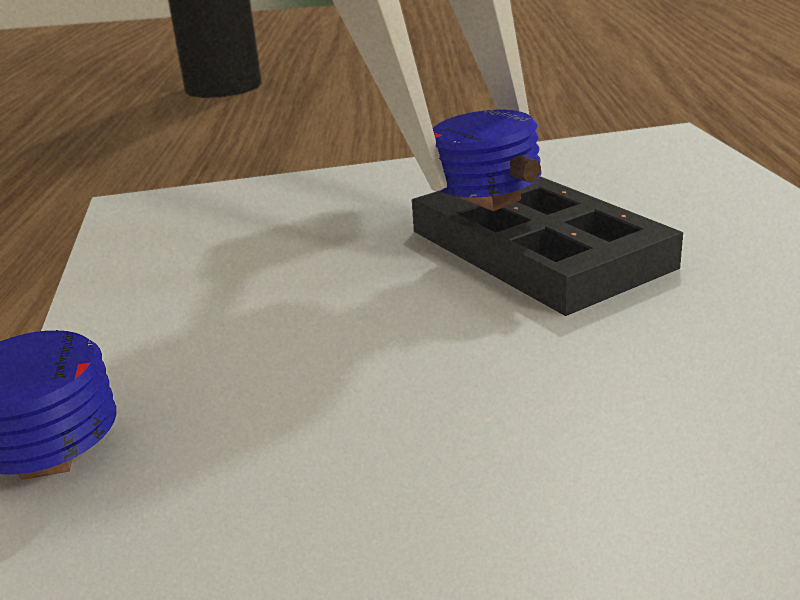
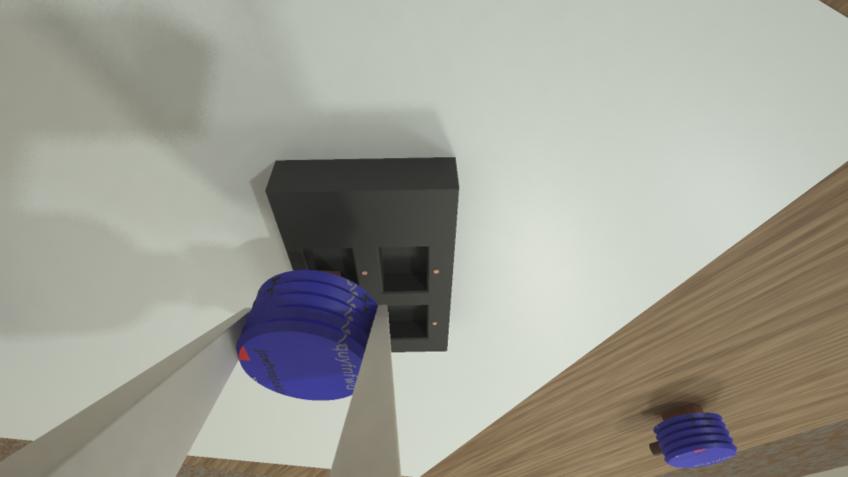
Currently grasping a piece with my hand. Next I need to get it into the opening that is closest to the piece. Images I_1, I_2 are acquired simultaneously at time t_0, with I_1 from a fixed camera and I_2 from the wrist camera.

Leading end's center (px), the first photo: x=490, y=199
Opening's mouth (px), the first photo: x=493, y=216
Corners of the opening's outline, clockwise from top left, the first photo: x=457, y=212, x=490, y=202, x=529, y=220, x=496, y=231
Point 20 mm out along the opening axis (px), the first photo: x=492, y=172
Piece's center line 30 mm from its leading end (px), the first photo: x=482, y=132
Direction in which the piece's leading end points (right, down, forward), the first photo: [0.16, 0.87, 0.46]
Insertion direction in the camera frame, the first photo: [0.07, 0.88, 0.47]
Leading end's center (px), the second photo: x=325, y=291
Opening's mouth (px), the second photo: x=332, y=273
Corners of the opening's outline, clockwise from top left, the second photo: x=301, y=250, x=351, y=249, x=359, y=293, x=315, y=294
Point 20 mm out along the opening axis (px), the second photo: x=325, y=316
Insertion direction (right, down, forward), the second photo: [-0.02, -0.73, 0.68]
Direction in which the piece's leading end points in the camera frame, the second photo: [0.05, -0.69, 0.72]
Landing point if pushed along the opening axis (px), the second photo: x=328, y=273
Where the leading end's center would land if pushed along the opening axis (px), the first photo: x=490, y=217

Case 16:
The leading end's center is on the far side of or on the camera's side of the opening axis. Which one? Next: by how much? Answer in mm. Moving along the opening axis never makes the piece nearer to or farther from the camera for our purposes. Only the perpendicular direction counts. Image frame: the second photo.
Far side, 0.8 mm

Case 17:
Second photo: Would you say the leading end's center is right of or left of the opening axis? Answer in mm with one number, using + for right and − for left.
-1.5

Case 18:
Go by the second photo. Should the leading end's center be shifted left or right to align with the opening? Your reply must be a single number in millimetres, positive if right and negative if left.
1.5

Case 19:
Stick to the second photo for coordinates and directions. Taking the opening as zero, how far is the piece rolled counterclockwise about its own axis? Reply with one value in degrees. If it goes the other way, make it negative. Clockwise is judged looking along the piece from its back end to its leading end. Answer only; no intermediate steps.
0

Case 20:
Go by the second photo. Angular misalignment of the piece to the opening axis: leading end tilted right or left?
Right

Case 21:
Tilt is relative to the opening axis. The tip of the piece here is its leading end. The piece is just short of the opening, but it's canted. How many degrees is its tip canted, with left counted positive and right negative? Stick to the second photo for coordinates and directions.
-5°

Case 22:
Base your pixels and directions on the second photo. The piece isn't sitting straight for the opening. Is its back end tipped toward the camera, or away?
Toward

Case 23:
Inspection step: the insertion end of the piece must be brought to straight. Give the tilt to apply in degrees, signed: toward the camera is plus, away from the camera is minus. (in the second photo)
2°
